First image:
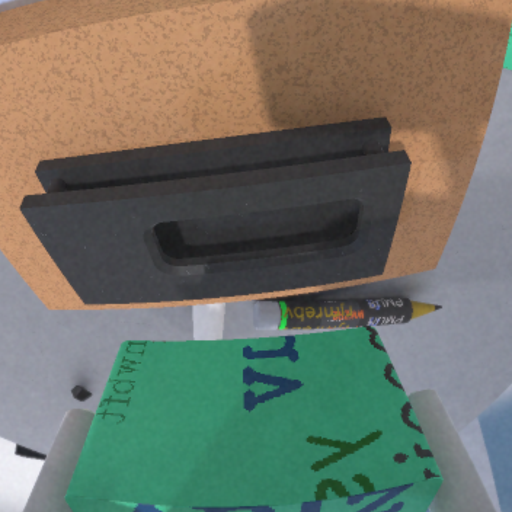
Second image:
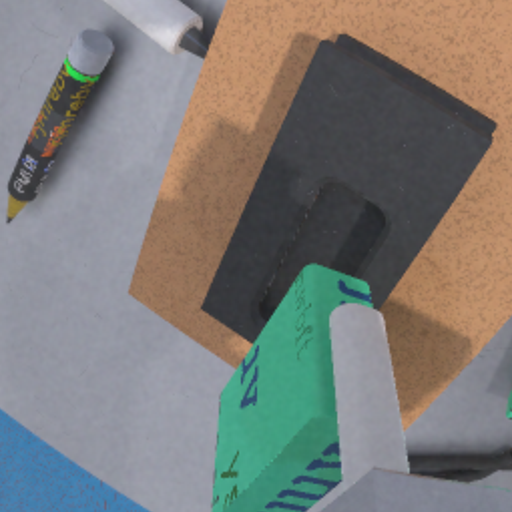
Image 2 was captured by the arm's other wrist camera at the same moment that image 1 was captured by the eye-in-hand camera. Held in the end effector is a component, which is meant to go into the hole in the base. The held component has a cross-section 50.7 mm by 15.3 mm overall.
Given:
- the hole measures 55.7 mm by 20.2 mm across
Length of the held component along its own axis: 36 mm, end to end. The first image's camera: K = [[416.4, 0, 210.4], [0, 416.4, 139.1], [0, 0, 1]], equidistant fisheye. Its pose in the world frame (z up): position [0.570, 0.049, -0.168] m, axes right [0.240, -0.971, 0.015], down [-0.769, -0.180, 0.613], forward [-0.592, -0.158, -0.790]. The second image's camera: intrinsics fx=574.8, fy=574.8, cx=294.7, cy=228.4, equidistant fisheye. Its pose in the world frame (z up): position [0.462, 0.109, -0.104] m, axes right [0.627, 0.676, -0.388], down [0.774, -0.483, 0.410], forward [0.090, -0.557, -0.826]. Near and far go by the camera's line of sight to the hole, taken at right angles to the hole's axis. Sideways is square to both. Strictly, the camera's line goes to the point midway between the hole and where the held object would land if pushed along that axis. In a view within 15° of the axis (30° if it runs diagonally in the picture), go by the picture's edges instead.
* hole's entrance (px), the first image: (260, 242)
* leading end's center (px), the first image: (249, 366)
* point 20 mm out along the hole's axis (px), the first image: (268, 308)
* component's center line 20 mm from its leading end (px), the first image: (252, 444)
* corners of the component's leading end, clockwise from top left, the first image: (118, 339), (378, 324), (369, 378), (132, 391)
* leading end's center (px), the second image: (287, 347)
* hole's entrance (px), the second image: (313, 272)
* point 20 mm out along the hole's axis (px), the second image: (285, 309)
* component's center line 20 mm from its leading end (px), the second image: (288, 419)
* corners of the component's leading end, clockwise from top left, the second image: (307, 260), (373, 284), (272, 412), (217, 397)
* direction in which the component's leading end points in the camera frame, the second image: [-0.02, -0.60, 0.80]
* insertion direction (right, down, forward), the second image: [0.39, -0.41, 0.83]
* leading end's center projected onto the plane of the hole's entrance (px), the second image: (339, 272)
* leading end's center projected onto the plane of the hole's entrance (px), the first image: (239, 229)

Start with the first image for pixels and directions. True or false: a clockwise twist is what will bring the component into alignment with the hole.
False

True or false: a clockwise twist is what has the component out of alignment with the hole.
True

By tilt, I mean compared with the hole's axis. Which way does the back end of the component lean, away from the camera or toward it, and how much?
Toward the camera, 26.1 degrees.

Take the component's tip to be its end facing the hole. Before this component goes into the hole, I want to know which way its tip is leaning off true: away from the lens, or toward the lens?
Away from the lens

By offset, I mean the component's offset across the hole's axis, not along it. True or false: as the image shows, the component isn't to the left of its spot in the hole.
False

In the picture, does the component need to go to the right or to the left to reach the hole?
It needs to go to the right.

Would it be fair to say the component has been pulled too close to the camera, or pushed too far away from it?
pulled

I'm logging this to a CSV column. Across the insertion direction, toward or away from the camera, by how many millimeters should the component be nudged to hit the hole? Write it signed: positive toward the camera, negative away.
-6

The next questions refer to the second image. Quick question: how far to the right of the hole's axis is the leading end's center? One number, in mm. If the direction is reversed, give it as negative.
+6

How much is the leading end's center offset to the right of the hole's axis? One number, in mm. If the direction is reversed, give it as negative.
+6
